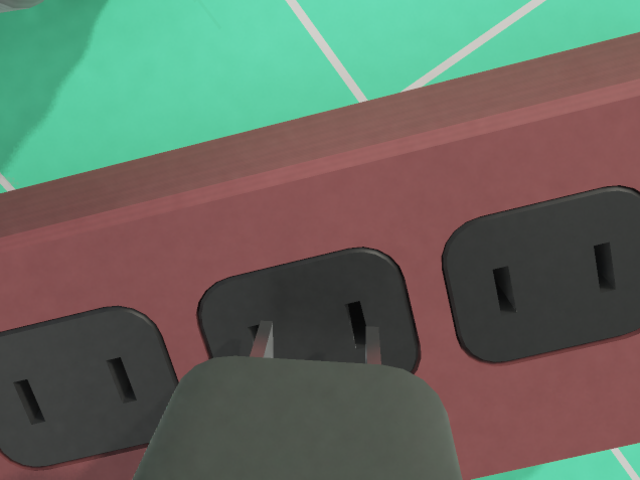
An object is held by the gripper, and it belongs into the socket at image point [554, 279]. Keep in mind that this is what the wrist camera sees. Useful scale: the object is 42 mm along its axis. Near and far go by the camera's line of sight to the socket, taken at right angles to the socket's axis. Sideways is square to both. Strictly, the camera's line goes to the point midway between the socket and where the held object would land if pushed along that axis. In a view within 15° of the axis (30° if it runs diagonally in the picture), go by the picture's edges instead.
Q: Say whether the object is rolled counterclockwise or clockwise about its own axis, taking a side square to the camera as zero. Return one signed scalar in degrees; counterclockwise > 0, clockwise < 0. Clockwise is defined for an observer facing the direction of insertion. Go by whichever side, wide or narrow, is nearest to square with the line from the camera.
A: +5

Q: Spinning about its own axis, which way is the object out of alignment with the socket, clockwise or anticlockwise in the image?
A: It's out clockwise.

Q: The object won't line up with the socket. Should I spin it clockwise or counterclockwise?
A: Spin it 14° counterclockwise.

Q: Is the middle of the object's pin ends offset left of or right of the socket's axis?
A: left

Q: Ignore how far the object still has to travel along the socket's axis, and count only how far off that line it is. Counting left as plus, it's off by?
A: 30 mm

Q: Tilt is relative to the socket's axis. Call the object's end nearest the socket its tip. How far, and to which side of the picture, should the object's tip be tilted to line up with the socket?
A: 4° to the left

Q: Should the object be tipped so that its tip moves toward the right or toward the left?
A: Its tip should move toward the left.

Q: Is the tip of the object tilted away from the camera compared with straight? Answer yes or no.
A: yes

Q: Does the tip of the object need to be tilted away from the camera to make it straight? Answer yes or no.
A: no

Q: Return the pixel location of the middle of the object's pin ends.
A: (318, 346)

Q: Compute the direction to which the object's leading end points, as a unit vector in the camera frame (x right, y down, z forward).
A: [0.10, -0.17, 0.98]

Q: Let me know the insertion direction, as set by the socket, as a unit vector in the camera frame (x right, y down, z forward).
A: [-0.01, -0.26, 0.97]

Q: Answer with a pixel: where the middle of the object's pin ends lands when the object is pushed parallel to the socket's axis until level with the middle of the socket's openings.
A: (317, 327)
